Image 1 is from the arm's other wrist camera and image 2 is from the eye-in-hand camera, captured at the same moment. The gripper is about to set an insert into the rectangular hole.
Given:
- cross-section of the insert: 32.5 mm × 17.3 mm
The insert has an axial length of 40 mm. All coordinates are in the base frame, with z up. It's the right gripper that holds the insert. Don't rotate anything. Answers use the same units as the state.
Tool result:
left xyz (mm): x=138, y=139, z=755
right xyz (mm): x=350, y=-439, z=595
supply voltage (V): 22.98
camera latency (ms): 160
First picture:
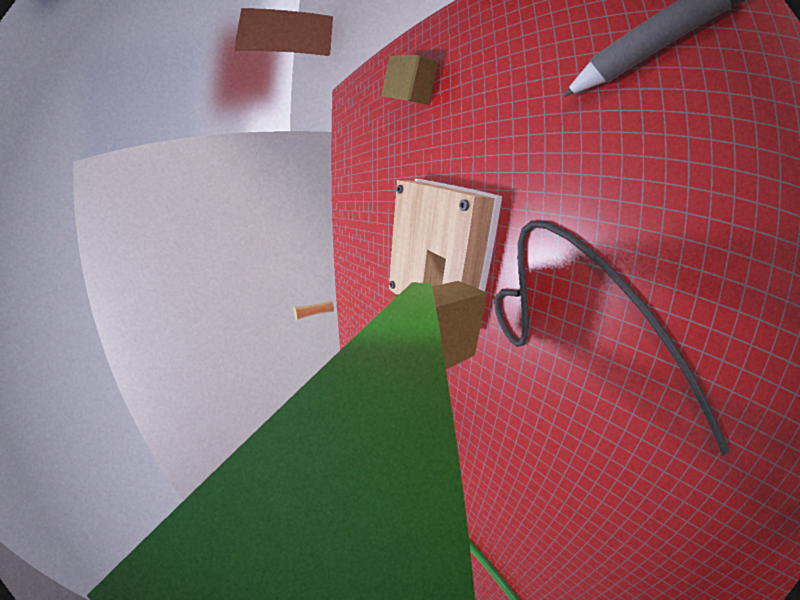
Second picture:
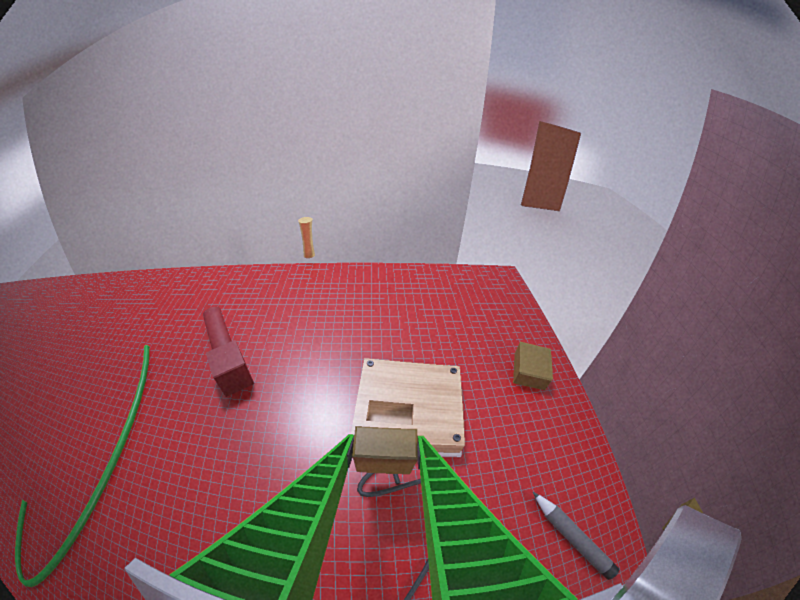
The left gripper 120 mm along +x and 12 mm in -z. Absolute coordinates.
x=258, y=139, z=743
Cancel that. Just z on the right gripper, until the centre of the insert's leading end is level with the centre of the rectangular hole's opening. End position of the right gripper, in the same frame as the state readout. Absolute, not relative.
x=350, y=-439, z=585
